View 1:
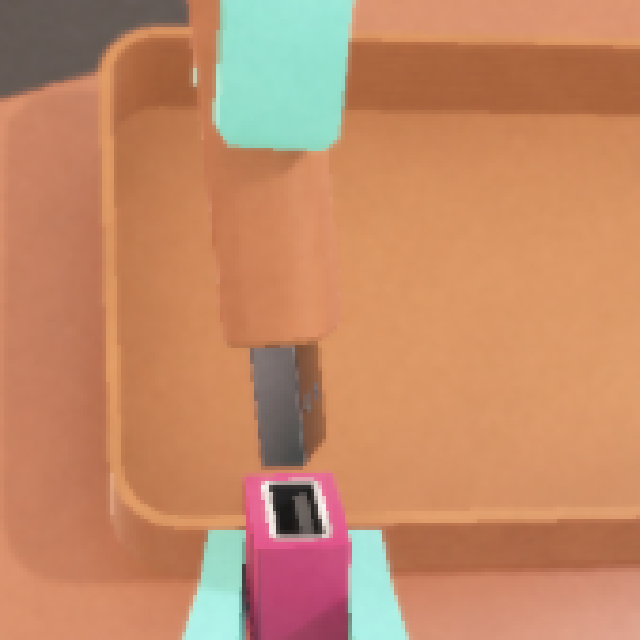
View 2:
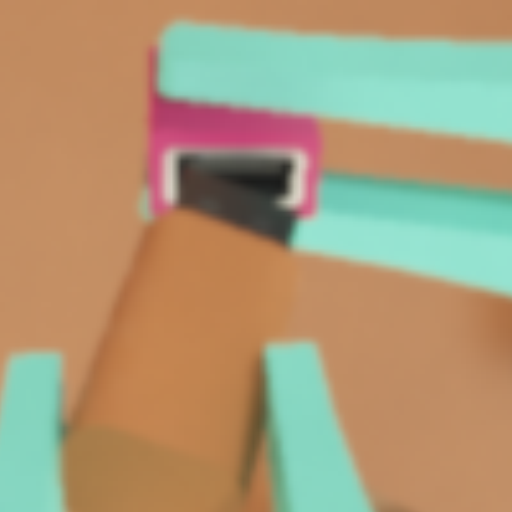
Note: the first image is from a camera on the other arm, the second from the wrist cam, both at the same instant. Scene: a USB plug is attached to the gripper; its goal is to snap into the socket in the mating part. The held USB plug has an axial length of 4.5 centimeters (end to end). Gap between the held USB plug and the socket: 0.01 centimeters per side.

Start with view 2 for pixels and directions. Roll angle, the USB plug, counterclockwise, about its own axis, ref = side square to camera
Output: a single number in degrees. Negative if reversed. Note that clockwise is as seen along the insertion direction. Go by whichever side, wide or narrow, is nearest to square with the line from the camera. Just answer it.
-4
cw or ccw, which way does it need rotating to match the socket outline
ccw
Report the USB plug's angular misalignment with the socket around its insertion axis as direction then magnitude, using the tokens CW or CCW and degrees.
CW 16
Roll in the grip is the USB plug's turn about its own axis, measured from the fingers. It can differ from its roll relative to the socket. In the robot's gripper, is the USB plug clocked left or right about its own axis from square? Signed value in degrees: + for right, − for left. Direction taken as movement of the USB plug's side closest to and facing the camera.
20
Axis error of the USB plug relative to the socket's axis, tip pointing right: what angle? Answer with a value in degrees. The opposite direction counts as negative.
12
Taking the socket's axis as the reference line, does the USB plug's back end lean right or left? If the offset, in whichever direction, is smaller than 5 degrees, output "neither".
Left
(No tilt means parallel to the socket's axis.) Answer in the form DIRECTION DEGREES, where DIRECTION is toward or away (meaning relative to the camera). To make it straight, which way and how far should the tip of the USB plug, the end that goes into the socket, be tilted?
away 2
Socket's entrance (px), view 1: (295, 508)
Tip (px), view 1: (295, 453)
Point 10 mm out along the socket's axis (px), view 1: (296, 419)
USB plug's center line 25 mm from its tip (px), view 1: (272, 200)
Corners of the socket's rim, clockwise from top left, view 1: (268, 484), (312, 482), (325, 535), (277, 537)
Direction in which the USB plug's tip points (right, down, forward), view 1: [0.09, 0.95, 0.29]
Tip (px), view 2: (237, 205)
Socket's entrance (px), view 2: (234, 176)
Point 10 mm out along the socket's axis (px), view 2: (239, 221)
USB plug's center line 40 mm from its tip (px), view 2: (159, 452)
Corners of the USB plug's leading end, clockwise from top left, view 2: (187, 164), (302, 208), (287, 244), (173, 201)
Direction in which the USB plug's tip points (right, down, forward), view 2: [0.17, -0.54, 0.82]
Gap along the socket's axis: 6 mm
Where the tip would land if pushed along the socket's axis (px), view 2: (234, 177)
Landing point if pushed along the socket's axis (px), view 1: (295, 508)
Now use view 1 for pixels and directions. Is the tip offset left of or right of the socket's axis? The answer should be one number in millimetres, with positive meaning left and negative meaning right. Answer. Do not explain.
0
